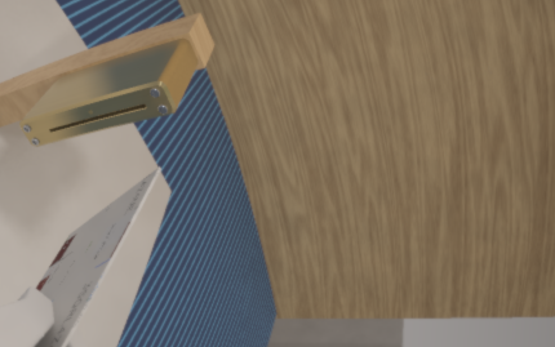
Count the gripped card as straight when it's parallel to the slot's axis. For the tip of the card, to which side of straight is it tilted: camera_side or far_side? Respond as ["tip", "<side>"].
["tip", "camera_side"]
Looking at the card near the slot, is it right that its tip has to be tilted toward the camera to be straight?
No
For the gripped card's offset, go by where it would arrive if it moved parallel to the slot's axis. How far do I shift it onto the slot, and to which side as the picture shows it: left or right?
23.1 mm to the left
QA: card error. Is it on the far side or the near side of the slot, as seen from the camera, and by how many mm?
Near side, 27.5 mm
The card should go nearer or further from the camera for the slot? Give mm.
Further, 27.5 mm.
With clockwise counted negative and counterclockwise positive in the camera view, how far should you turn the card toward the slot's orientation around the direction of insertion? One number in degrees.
-26°
